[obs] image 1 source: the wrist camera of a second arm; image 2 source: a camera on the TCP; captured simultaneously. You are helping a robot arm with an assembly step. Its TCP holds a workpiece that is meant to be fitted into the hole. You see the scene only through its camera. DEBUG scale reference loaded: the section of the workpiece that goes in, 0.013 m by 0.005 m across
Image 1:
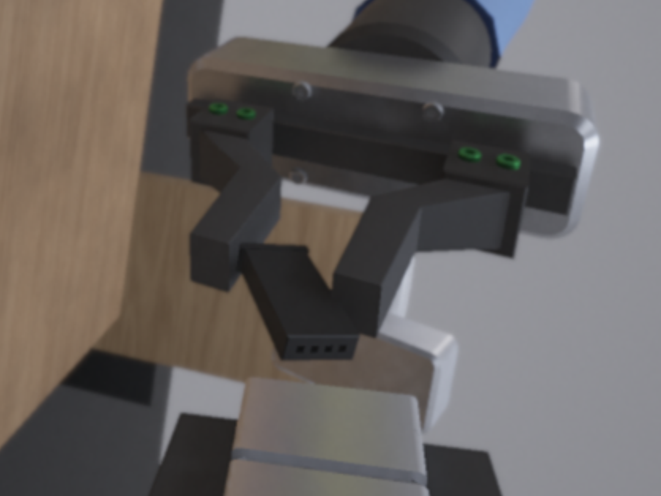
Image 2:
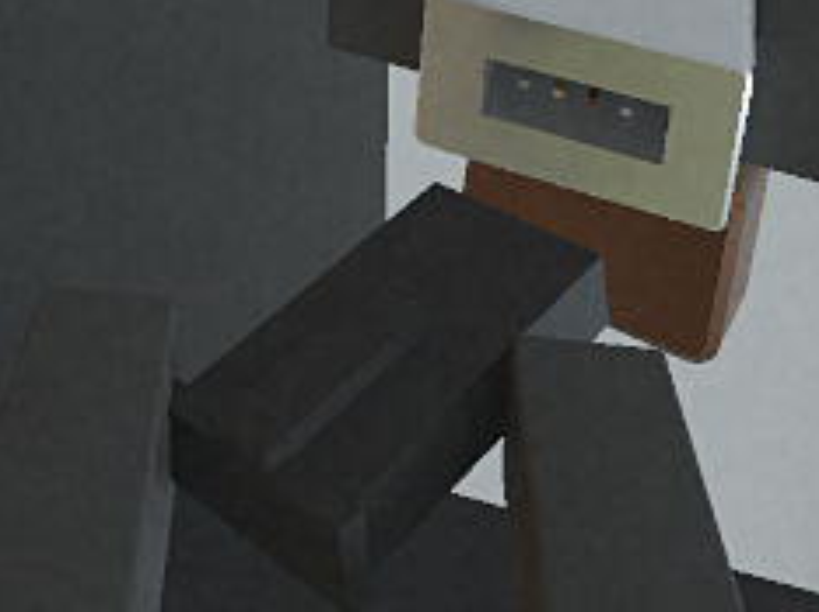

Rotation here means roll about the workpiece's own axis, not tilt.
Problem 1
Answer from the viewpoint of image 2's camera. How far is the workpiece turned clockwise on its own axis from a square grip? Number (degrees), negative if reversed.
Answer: -10
